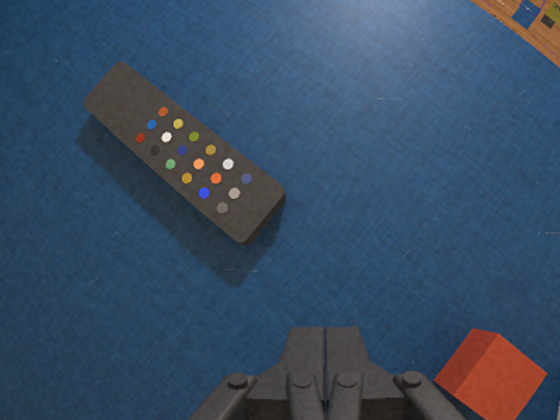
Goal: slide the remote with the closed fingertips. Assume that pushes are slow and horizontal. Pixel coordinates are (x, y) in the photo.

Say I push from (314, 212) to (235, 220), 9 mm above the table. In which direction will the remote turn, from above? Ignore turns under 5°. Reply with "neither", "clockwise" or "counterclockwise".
clockwise
